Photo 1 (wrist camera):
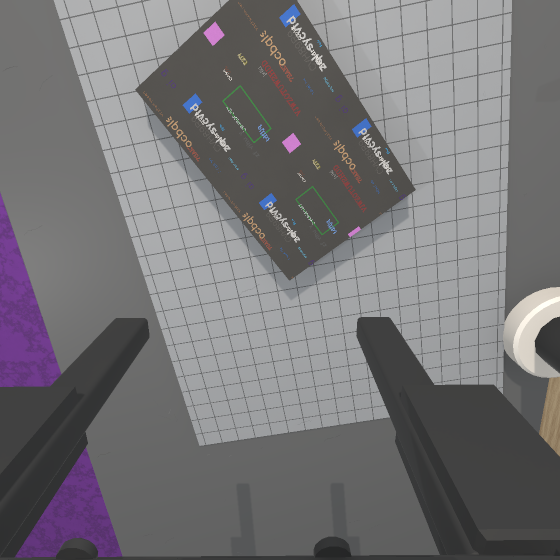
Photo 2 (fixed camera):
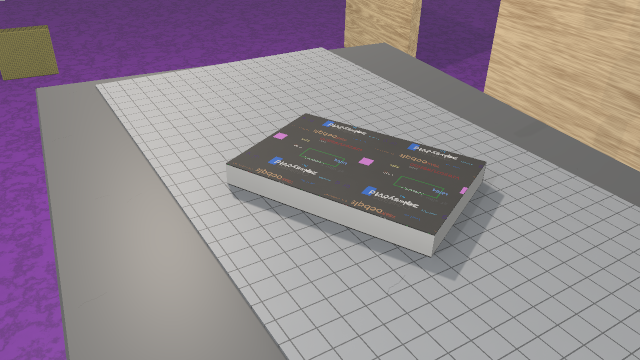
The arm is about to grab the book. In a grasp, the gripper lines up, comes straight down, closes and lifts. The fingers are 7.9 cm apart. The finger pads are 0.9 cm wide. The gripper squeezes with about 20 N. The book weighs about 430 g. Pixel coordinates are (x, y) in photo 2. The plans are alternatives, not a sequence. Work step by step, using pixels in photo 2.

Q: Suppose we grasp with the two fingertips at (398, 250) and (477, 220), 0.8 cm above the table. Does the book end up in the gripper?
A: Way in: clear.
The fingers overlap it by 1.3 cm from their tips.
They meet a corner or a slope.
That's too steep for friction to hold.
Answer: No

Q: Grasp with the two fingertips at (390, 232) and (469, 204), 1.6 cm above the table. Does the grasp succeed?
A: Way in: clear.
The fingers overlap it by 0.5 cm from their tips.
They meet a corner or a slope.
That's too steep for friction to hold.
Answer: No
